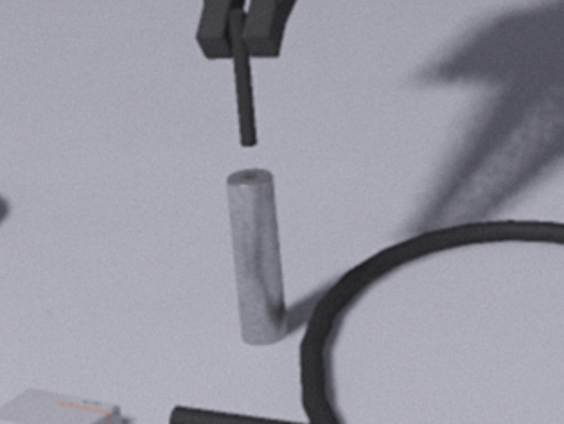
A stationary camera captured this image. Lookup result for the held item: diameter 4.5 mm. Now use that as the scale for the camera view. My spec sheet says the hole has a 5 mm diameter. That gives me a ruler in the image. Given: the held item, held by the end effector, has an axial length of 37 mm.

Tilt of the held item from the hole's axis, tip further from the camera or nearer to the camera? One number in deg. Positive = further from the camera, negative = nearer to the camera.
+5

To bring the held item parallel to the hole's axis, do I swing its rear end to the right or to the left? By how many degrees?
0 degrees

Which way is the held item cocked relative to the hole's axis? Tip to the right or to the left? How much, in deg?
0 degrees

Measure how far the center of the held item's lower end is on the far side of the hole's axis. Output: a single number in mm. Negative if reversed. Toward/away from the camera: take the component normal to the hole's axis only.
-0.2

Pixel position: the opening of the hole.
[249, 176]

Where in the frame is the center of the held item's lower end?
[249, 144]

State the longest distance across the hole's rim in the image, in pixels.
19 px

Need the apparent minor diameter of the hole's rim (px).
7 px

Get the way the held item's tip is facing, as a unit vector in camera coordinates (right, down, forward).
[0.03, 0.94, 0.34]

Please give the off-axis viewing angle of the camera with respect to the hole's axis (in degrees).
69 degrees

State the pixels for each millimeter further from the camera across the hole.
1.4

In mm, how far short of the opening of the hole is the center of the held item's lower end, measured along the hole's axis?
9.0 mm

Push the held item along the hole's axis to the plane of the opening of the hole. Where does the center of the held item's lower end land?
[252, 176]

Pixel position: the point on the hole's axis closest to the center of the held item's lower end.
[246, 144]

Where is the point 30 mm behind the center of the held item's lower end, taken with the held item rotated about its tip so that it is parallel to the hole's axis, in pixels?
[238, 33]

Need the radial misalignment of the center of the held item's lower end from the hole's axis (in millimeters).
0.7 mm
